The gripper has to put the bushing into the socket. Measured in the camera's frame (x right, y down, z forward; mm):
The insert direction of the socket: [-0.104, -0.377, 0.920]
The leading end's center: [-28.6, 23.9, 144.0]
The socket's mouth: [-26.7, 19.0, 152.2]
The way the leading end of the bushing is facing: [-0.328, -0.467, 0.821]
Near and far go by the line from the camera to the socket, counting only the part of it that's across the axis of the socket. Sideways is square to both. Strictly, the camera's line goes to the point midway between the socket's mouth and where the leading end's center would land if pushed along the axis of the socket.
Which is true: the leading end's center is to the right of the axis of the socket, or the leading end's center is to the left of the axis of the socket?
Left

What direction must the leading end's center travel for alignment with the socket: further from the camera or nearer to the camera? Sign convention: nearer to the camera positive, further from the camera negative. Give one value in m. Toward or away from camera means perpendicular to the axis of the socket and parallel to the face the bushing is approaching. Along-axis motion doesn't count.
0.0019

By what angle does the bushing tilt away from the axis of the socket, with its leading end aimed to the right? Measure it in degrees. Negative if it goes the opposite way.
-14

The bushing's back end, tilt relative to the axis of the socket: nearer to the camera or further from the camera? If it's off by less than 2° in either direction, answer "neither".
Further
